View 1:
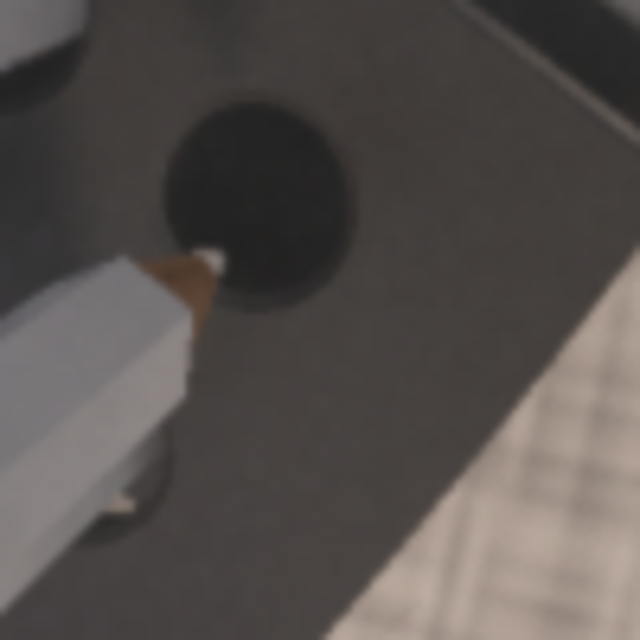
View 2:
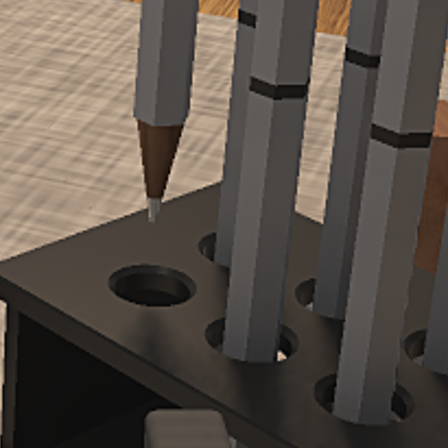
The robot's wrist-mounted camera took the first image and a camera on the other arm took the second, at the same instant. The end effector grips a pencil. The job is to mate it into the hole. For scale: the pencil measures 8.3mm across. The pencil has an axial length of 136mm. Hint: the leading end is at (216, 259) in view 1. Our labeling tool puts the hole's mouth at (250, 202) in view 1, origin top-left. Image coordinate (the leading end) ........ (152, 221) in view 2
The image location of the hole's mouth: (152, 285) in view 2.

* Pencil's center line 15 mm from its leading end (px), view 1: (127, 332)
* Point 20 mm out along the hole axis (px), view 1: (144, 285)
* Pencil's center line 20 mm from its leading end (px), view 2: (162, 94)
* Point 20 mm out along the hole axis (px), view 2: (162, 162)
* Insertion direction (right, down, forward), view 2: [-0.04, 0.92, 0.39]
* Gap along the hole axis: 9.9 mm
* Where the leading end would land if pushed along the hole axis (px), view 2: (147, 281)
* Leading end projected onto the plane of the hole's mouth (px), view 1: (263, 220)
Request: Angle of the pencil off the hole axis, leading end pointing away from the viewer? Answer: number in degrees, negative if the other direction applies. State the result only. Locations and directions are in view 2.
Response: 0
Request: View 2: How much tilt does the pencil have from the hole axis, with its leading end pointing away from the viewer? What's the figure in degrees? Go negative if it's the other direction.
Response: 0
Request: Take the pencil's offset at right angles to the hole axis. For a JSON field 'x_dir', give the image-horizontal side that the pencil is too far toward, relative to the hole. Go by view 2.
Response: left
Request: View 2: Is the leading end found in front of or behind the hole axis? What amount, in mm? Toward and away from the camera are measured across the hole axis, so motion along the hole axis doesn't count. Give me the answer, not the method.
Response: 1.1 mm behind
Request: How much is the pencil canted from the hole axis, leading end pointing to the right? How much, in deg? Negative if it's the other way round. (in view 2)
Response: 0
